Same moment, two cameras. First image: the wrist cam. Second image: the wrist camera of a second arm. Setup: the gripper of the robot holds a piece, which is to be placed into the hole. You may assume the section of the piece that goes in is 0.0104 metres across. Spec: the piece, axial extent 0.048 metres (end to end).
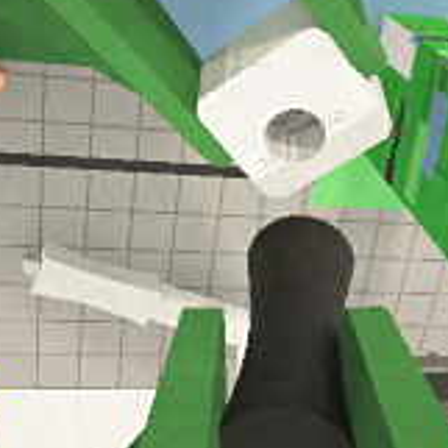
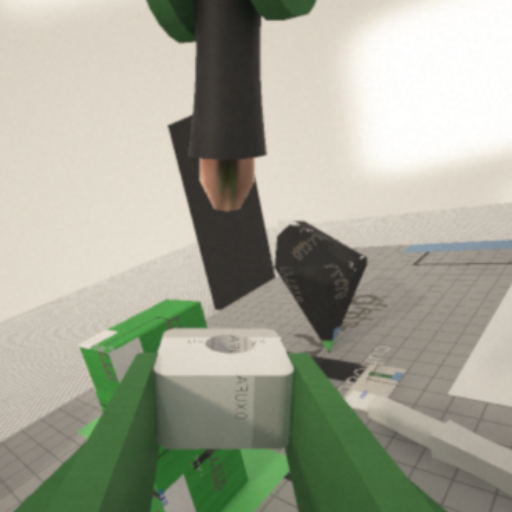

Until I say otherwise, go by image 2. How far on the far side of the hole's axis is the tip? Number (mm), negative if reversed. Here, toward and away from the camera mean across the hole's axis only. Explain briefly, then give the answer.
Image 2: tip at [227, 207], hole at [230, 343]
Image 1: tip at [303, 229], hole at [294, 136]
Let g be the gap along the axis, d the offset away from image 2's camera, and s the offset to the right in image 2
s ≈ -1.0 mm
In image 2 it looks 26.8 mm out along the axis: 0.93 g + 0.37 d = 26.8
In image 1 it looks 13.6 mm out along the axis: 0.51 g + 0.76 d + 0.39 s = 13.6
Solving: g = 29.3 mm, d = -1.3 mm
Answer: -1.3
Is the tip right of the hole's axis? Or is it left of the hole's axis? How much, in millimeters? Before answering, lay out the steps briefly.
Tip at [227, 207], hole at [230, 343]
Gap along the axis ≈ 29.6 mm
Pushed straight in, it lands at [225, 346]
Its miss has a component of 4.6 px left
Scale that way ≈ 4.53 px/mm
Offset = 4.6 / 4.53 = 1.0 mm
Answer: Left, 1.0 mm
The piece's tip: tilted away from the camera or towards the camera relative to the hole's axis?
Away
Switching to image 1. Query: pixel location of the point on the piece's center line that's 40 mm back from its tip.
[287, 410]
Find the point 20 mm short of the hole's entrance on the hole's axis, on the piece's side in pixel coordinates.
[299, 201]
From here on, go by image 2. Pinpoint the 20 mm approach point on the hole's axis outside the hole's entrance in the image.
[231, 254]
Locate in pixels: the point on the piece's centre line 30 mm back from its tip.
[228, 24]
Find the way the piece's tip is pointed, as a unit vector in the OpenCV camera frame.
[0.02, 0.89, 0.46]
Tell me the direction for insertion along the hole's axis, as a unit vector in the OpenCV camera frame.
[0.00, 0.96, 0.28]
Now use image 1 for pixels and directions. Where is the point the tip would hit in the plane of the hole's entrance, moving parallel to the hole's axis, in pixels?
[295, 127]
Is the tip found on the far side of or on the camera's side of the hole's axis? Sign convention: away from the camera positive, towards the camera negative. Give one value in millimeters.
-1.9
